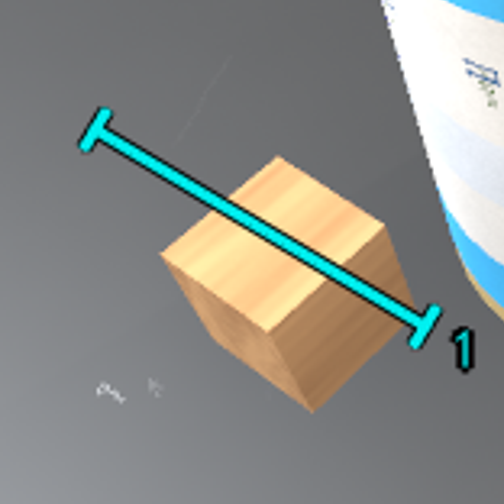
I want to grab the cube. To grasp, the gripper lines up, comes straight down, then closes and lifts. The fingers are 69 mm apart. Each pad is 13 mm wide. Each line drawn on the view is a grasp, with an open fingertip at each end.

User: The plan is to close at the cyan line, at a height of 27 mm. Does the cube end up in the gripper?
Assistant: No.
